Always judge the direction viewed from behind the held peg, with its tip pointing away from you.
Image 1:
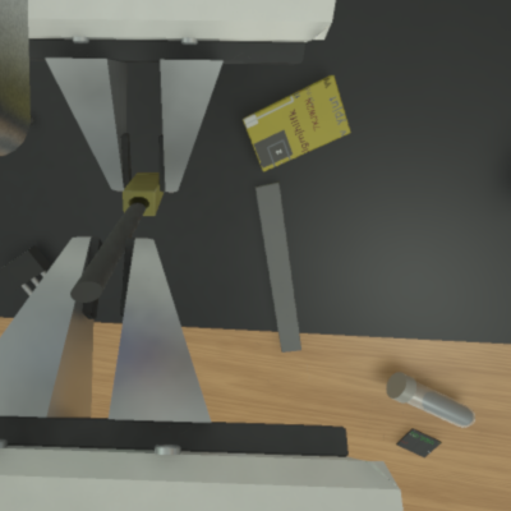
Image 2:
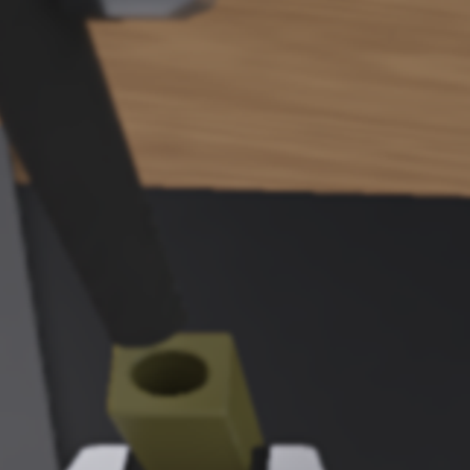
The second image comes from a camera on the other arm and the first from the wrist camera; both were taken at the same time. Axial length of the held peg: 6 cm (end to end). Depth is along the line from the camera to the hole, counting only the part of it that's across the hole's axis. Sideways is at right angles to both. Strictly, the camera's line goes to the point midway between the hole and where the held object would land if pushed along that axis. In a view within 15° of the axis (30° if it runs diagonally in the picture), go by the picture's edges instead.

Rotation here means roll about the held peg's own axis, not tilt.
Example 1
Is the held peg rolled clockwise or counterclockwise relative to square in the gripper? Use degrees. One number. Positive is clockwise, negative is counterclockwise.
-22
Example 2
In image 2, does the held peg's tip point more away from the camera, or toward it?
Away
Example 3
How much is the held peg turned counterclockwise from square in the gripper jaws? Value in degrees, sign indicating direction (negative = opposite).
22
